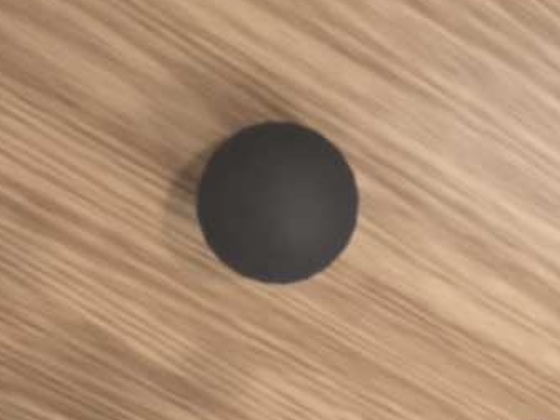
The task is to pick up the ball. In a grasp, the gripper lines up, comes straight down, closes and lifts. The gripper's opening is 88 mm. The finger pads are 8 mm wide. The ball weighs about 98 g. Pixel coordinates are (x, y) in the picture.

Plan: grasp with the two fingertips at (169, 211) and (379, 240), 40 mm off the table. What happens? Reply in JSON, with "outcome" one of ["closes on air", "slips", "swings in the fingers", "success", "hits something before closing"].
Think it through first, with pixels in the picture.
Way in: clear.
The fingers overlap it by 27 mm from their tips.
Width at the pads: 64 mm
Once gripped, the pads press on it about 15° from head-on.
Weight: about 98 g
Center of mass: (276, 202), 8 mm horizontally from the middle of where it's gripped
The pads can hold that.
Answer: {"outcome": "success"}
